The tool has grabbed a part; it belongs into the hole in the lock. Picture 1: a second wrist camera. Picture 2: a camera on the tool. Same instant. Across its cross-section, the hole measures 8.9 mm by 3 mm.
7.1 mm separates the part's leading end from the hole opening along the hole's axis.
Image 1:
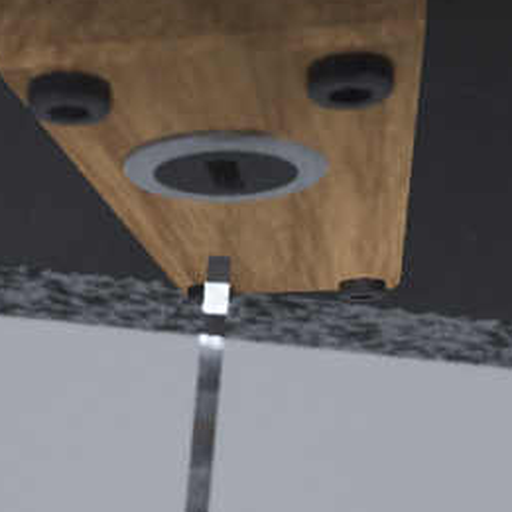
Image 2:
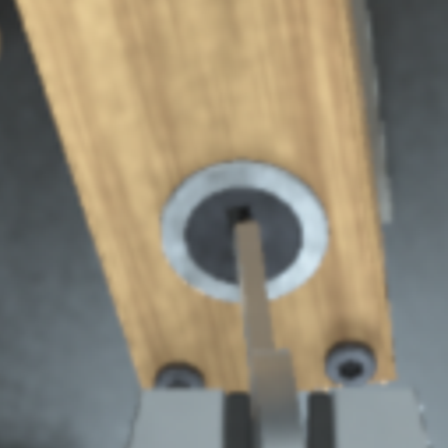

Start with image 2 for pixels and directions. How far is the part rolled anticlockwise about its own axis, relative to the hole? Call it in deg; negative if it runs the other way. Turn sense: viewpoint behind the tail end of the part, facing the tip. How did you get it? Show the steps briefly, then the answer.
Across its tip, its midline runs from (235, 239) to (256, 238)
Matched to the hole, that would run from (235, 241) to (255, 237)
So it's rolled about 9° clockwise
Answer: -9
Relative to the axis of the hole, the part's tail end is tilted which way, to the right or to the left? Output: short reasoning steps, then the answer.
Tip at (245, 239)
30 mm back along its center line: (268, 422)
If it were straight, that would be at (239, 427)
The difference has a component of 28.6 px to the right
At about 10.64 px/mm, that's 28.6 / 10.64 = 2.7 mm
Its tail end leans asin(2.7 / 30) = 5° that way, so its tip points to the left
Answer: Right
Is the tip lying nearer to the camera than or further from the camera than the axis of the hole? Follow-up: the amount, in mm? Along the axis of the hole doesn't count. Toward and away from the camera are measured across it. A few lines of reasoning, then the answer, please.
Image 2: tip at (245, 239), hole at (243, 237)
Image 1: tip at (219, 258), hole at (225, 174)
Let g be the gap along the axis, d the offset away from image 2's camera, and s the offset to the right in image 2
s ≈ 0.2 mm
In image 2 it looks 0.2 mm out along the axis: 0.58 g + 0.81 d = 0.2
In image 1 it looks 8.2 mm out along the axis: 0.96 g - 0.29 d - 0.02 s = 8.2
Solving: g = 7.1 mm, d = -4.8 mm
Answer: 4.8 mm nearer
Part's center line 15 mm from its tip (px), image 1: (206, 404)
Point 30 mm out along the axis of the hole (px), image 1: (225, 480)
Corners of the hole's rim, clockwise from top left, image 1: (204, 161), (235, 159), (245, 186), (216, 188)
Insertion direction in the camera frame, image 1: [0.00, -1.00, -0.01]
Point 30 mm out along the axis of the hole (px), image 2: (237, 413)
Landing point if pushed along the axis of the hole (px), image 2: (246, 202)
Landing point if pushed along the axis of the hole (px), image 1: (219, 189)
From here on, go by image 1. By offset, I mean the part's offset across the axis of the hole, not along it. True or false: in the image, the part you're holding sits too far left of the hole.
True
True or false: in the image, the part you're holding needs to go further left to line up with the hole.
False
